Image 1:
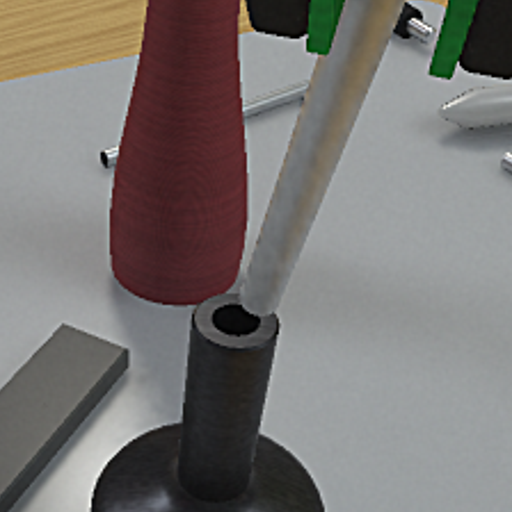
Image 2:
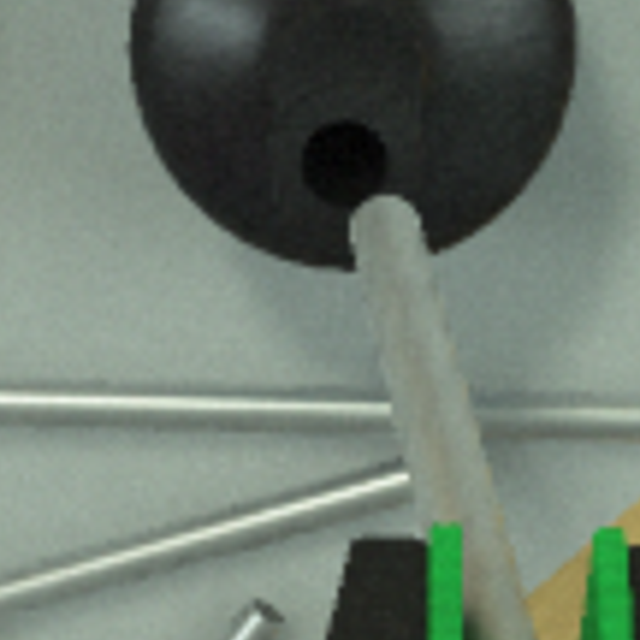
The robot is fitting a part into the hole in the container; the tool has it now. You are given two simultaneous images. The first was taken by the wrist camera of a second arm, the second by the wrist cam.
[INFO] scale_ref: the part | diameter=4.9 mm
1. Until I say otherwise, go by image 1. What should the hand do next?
Swing the part's rear end 6° to the left and 18° further from the camera, pivoting on its tip. Move the part 2.5 mm to the left and 3.2 mm further from the camera. Then push it straight in.
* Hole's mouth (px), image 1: (235, 319)
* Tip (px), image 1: (259, 298)
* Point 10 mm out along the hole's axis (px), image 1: (245, 254)
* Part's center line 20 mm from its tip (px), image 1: (301, 186)
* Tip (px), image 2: (384, 226)
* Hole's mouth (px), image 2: (344, 163)
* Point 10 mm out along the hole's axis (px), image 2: (342, 198)
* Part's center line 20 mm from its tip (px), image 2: (427, 391)
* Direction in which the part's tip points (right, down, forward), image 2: [-0.11, -0.65, 0.75]
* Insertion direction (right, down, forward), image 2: [0.04, -0.42, 0.91]
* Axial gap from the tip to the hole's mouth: 6.5 mm
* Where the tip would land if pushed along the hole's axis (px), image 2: (384, 203)
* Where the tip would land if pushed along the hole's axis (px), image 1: (252, 339)
